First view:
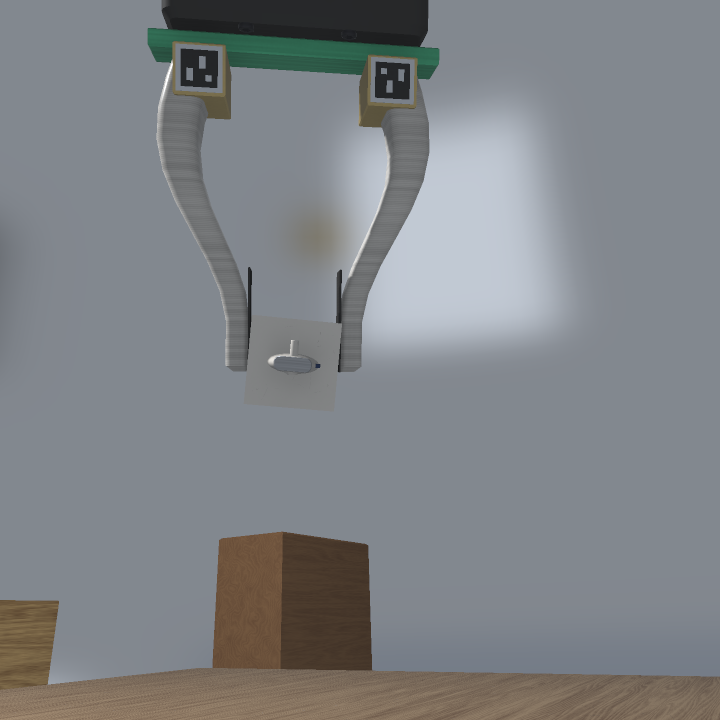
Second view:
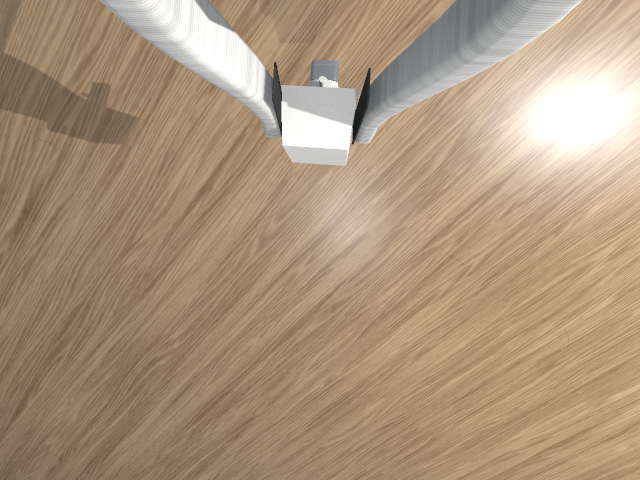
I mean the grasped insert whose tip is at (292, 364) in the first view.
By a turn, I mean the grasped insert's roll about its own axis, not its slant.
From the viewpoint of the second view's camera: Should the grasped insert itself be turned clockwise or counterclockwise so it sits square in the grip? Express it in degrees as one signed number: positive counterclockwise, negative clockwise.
-5

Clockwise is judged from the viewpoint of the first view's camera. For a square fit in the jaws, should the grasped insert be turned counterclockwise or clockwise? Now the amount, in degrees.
Counterclockwise, 5 degrees

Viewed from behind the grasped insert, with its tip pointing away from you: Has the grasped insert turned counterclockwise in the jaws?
Yes
